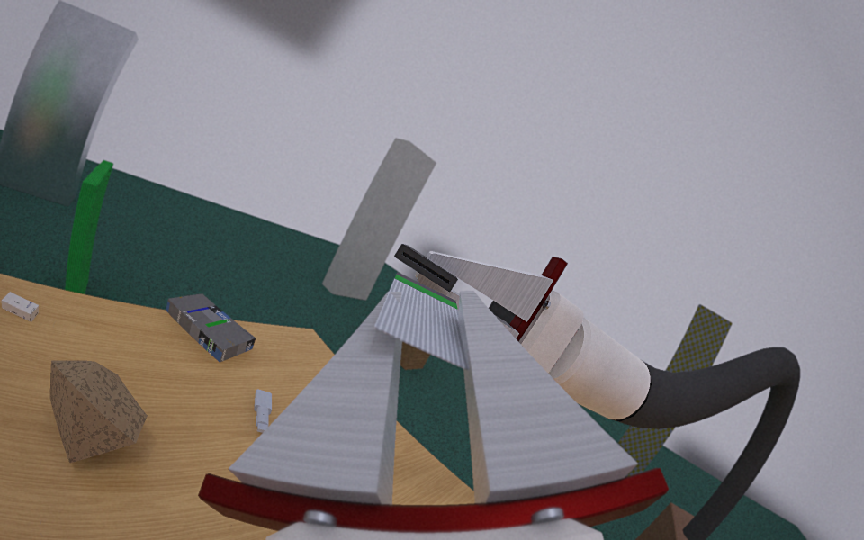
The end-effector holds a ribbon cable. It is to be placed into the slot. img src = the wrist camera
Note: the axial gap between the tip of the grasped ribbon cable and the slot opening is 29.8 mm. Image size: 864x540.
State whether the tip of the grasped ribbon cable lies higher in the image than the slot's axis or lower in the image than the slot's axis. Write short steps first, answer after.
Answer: Tip at (426, 287), slot at (425, 267)
Gap along the axis ≈ 29.8 mm
Pushed straight in, it lands at (429, 280)
Its miss has a component of 12.8 px down in the image
Scale that way ≈ 2.15 px/mm
Offset = 12.8 / 2.15 = 6.0 mm
Answer: Lower

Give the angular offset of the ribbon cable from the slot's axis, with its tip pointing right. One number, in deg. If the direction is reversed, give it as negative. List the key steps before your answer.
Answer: Tip at (426, 287)
50 mm back along its center line: (424, 345)
If it were straight, that would be at (416, 309)
The difference has a component of 8.0 px right
At about 4.46 px/mm, that's 8.0 / 4.46 = 1.8 mm
Its back end leans asin(1.8 / 50) = 2° that way, so its tip points left
Answer: -2

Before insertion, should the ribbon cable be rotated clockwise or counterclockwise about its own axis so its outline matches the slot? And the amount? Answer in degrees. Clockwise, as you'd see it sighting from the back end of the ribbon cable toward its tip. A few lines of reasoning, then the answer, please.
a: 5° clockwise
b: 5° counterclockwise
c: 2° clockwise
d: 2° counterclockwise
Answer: Across its tip, its midline runs from (398, 273) to (454, 300)
Matched to the slot, that would run from (399, 270) to (452, 302)
So it's rolled about 5° counterclockwise
Answer: a

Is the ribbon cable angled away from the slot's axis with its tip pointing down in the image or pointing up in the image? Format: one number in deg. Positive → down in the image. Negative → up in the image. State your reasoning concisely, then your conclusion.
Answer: Tip at (426, 287)
50 mm back along its center line: (424, 345)
If it were straight, that would be at (416, 309)
The difference has a component of 37.3 px down in the image
At about 4.33 px/mm, that's 37.3 / 4.33 = 8.6 mm
Its back end leans asin(8.6 / 50) = 10° that way, so its tip points up in the image
Answer: -10

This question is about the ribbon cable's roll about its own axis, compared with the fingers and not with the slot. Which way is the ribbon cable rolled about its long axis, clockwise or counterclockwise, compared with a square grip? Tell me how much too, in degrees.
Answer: Clockwise, 28°

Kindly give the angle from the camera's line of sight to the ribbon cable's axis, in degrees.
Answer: 16°

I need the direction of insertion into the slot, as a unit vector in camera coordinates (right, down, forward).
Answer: [0.03, -0.05, 1.00]

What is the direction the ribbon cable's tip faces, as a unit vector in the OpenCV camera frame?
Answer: [-0.01, -0.22, 0.98]

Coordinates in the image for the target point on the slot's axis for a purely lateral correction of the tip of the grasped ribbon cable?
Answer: (422, 271)

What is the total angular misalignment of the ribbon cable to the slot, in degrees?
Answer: 10°
